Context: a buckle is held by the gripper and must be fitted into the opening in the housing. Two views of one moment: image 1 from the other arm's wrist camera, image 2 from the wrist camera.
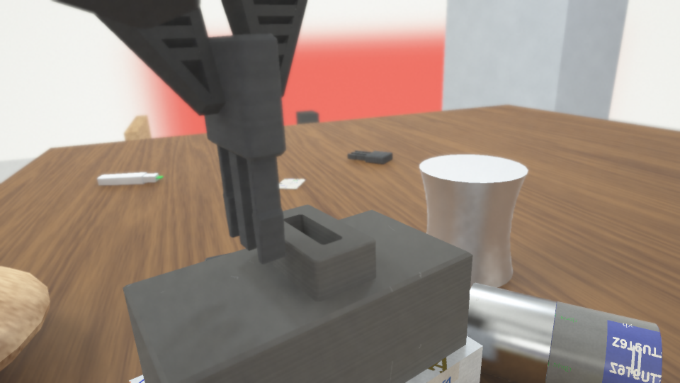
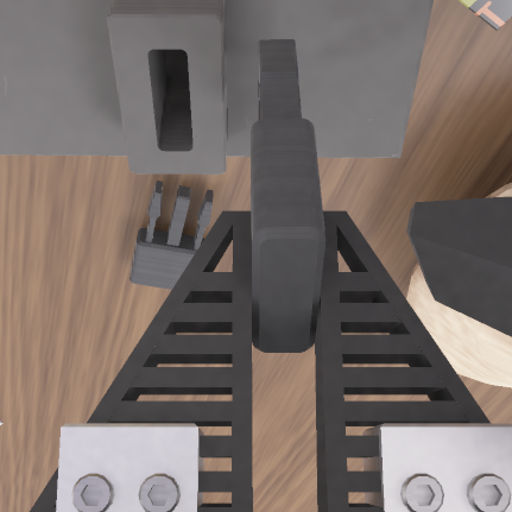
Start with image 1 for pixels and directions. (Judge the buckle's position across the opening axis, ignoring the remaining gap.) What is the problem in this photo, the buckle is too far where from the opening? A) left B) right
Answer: A
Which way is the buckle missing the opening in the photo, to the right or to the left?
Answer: It's missing it to the left.
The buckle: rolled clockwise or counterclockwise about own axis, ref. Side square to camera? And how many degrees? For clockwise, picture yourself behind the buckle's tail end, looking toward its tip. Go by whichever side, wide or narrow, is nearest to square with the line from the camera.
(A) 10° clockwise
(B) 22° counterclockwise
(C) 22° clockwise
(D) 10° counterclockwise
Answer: B
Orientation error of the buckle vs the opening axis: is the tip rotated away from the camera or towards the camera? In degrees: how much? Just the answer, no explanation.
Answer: 1° away
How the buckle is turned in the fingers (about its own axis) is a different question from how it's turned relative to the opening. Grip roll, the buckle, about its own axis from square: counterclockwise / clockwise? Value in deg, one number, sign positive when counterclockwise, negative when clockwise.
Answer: 1
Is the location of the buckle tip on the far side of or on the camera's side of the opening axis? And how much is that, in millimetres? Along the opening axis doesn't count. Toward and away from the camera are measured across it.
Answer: 12.6 mm to the camera's side
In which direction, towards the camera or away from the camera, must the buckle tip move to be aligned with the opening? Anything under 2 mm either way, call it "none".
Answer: Away
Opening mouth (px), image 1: (311, 228)
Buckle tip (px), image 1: (256, 245)
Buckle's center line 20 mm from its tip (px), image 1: (246, 166)
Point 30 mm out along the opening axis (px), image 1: (304, 120)
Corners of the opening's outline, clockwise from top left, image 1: (281, 219), (301, 213), (344, 238), (322, 245)
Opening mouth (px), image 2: (171, 103)
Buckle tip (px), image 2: (275, 89)
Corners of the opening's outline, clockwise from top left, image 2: (147, 49), (187, 49), (193, 151), (158, 151)
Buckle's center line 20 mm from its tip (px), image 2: (279, 164)
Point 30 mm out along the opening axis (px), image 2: (157, 221)
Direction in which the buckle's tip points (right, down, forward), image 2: [0.00, -0.76, 0.65]
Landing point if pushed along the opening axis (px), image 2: (275, 81)
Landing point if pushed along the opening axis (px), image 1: (257, 254)
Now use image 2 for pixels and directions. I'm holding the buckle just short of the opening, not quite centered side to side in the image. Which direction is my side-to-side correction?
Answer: Leftward.
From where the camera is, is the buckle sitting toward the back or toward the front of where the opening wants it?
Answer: front
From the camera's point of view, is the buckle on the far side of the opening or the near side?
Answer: The near side
